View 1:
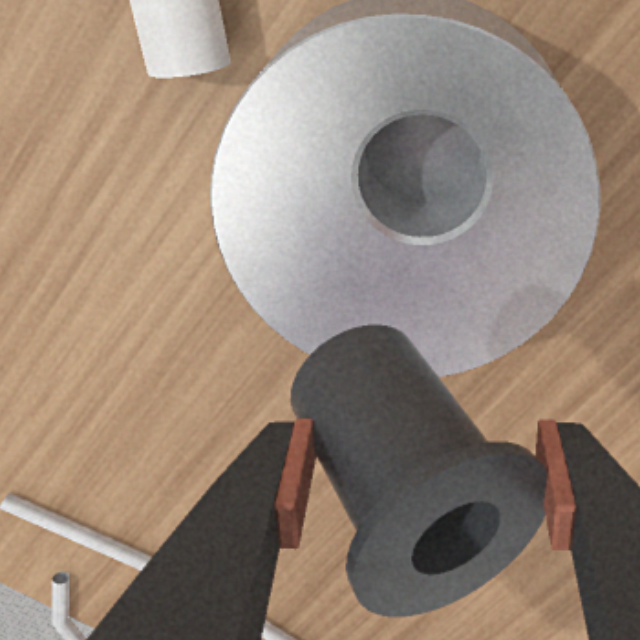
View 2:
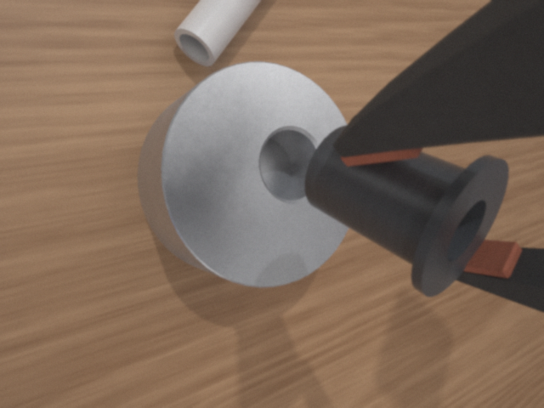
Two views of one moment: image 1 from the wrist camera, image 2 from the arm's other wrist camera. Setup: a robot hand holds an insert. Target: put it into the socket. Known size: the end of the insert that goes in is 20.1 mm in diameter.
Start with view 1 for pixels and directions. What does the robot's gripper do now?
Swing the insert's tail end 28° to the left and 7° toward the viewer, pivoting on its tip. Shift the insert 8 mm to the right and 16 mm toward the viewer. Then slide it straight in.

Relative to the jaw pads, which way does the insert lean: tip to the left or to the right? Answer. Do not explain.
Left
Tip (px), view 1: (355, 380)
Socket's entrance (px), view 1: (422, 180)
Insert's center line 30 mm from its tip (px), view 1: (454, 535)
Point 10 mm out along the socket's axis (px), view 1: (421, 199)
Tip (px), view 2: (336, 168)
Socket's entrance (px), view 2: (293, 164)
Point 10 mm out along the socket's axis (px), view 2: (310, 162)
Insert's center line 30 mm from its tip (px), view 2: (464, 230)
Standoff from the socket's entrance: 44 mm
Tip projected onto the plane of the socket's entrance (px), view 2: (248, 179)
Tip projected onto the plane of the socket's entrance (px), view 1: (373, 254)

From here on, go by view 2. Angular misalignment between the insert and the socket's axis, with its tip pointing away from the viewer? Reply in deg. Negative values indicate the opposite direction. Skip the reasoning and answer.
-12

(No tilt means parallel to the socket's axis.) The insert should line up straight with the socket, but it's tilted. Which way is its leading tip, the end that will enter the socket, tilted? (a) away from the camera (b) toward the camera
b

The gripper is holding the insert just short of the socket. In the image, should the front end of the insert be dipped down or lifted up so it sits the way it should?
down

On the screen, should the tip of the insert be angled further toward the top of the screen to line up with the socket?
No
